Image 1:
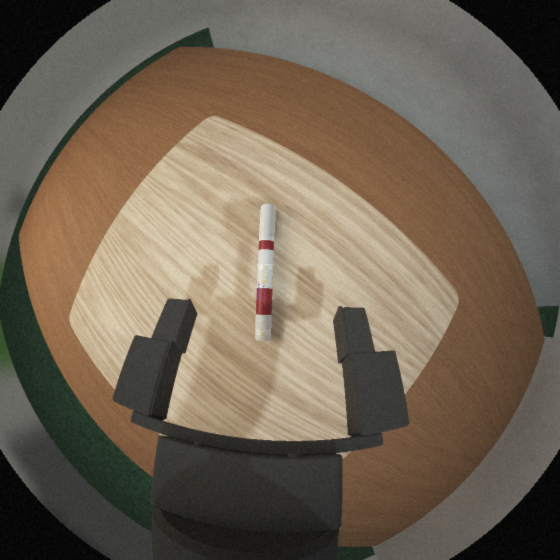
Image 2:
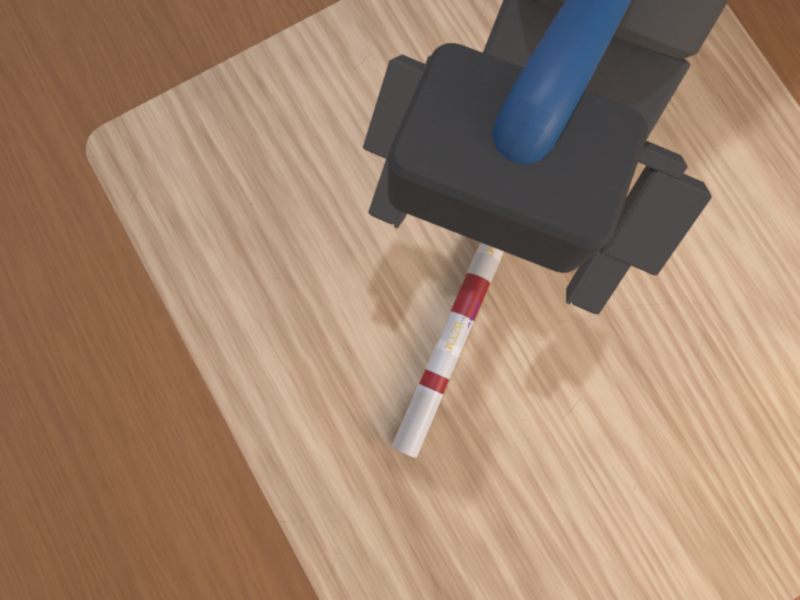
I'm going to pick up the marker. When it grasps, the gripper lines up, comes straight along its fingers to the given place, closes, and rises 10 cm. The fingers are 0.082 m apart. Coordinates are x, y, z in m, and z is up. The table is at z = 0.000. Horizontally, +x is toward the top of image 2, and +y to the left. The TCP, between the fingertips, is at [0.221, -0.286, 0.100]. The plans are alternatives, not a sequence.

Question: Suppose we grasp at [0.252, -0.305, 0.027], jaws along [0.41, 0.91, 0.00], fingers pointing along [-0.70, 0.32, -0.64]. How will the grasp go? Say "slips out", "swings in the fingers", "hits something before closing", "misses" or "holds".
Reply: misses

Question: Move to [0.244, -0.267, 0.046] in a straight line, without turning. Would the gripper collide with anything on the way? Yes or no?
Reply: No

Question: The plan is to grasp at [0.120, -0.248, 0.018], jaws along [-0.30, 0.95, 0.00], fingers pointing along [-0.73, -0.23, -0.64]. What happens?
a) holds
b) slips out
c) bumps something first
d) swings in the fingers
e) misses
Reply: b

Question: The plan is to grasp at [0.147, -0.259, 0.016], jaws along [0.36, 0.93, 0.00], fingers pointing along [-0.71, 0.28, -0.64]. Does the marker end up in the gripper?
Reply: Yes.

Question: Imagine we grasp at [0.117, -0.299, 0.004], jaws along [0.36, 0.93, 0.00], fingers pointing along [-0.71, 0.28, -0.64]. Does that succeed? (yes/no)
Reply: no

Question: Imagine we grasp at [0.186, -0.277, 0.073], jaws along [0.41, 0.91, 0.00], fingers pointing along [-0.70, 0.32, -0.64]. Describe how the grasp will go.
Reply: The fingers miss it, and close on air.

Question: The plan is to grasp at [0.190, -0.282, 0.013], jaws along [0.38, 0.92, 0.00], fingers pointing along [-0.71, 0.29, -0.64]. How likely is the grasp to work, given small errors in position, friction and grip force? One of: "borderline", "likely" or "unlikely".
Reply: likely

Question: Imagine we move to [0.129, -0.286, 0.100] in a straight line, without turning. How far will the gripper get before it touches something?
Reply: All the way

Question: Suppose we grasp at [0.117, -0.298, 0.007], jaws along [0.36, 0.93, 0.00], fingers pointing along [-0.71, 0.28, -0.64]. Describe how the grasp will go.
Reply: A finger hits the marker on the way in.
